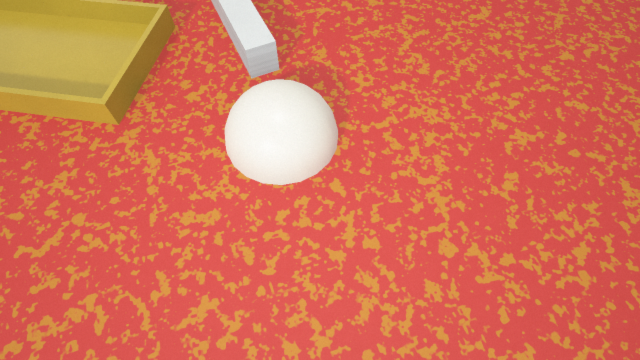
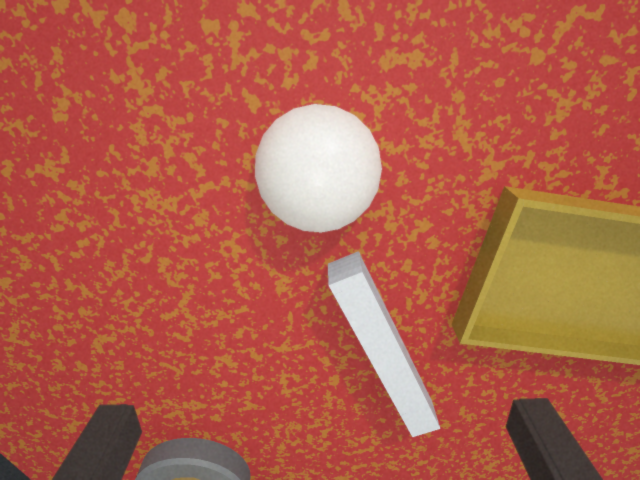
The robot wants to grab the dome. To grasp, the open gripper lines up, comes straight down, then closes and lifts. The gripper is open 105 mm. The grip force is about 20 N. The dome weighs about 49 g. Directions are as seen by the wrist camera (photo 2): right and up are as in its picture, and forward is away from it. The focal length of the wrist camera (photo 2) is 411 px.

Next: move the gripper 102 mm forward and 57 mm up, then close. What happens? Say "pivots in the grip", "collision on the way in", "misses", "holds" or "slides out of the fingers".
slides out of the fingers

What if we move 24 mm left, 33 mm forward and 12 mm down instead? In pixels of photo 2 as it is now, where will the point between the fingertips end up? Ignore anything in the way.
(257, 409)

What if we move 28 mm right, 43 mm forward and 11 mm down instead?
(393, 396)

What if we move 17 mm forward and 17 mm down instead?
(323, 447)

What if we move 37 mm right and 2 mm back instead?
(457, 417)

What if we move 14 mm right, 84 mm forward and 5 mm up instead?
(350, 332)

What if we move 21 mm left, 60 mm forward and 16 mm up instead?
(273, 317)

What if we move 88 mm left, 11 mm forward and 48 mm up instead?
(39, 245)

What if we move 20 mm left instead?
(254, 415)
